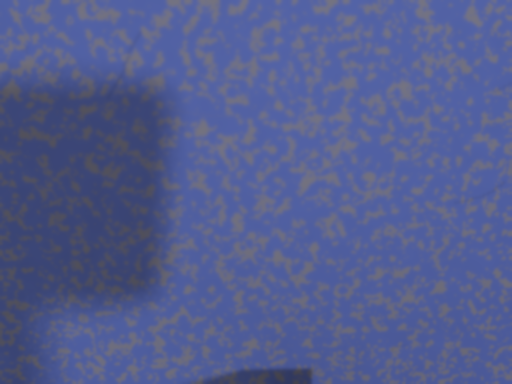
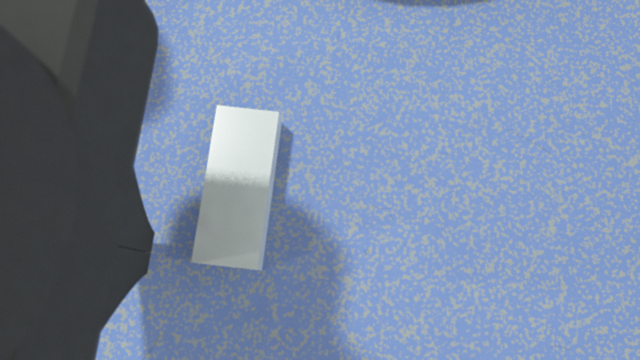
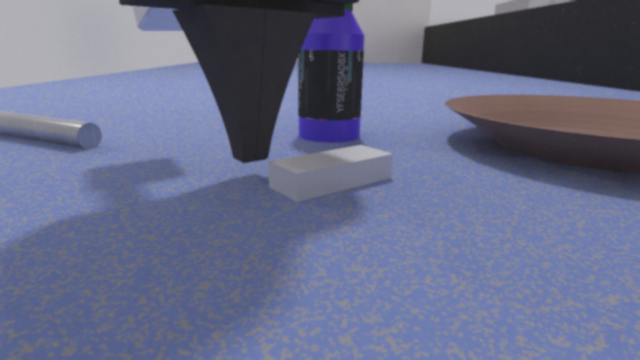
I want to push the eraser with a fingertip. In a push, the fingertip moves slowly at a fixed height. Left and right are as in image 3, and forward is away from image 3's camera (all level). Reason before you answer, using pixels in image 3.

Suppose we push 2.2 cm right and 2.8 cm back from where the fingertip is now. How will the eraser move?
Center of mass: [332, 169]
Path: [250, 159] to [291, 178]
Looking along the push, its line passes 2.7 cm right of the center of mass.
Pushing on the right turns it counterclockwise.
Answer: It slides, and turns counterclockwise by about 30° (seen from above).
